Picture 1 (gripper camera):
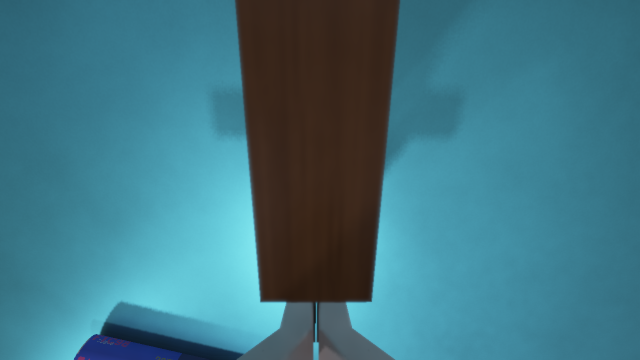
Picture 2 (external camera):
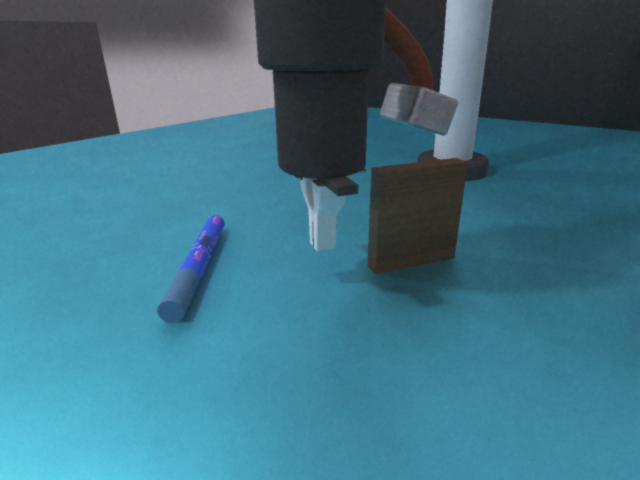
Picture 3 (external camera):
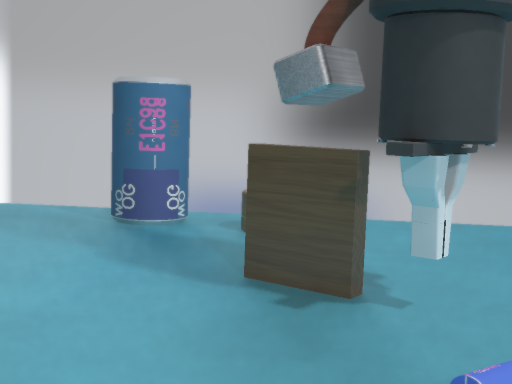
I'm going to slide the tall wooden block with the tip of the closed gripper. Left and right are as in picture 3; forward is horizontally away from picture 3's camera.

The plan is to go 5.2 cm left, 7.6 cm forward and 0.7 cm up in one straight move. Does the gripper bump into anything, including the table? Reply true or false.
true
